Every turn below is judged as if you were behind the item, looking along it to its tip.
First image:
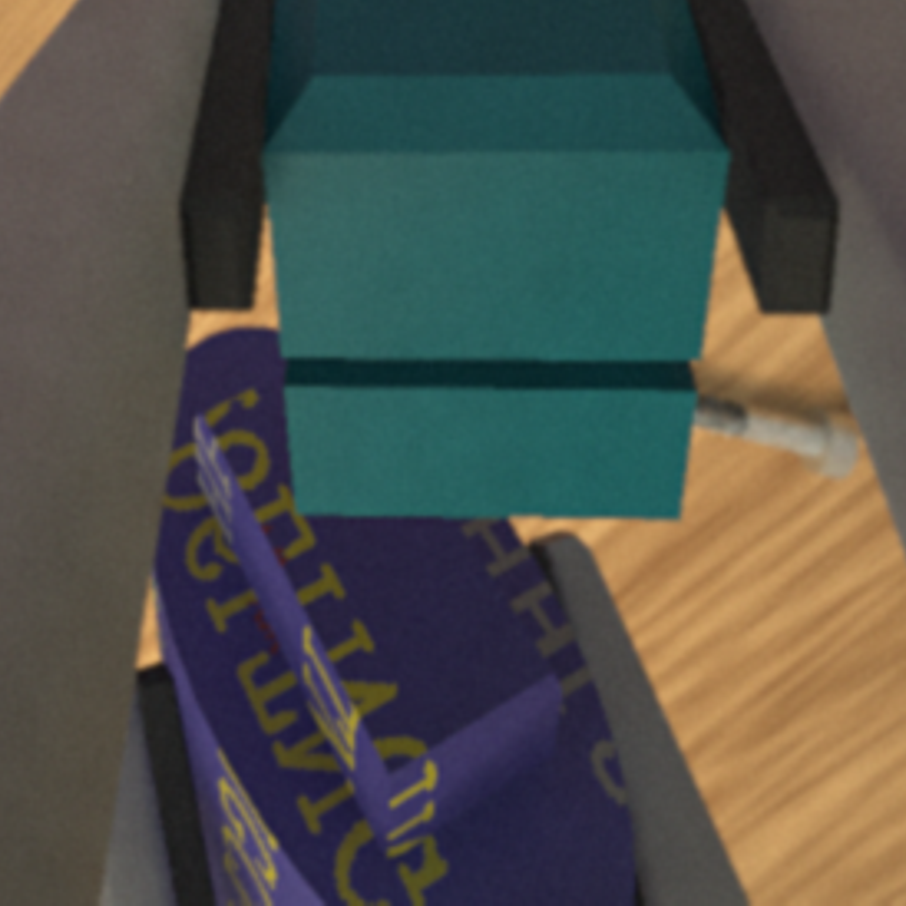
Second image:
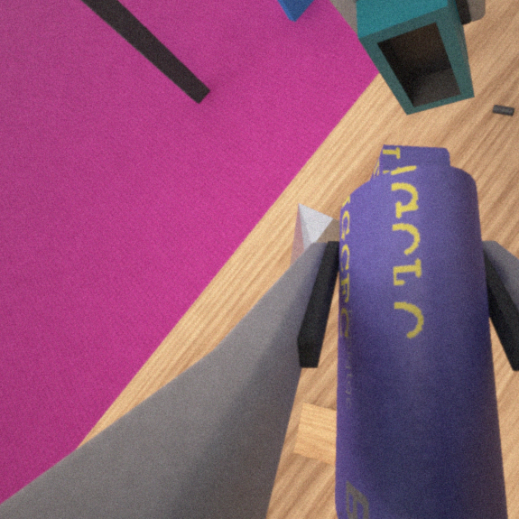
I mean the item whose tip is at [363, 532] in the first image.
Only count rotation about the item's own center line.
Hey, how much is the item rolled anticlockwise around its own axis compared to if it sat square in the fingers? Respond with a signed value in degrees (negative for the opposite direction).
-10
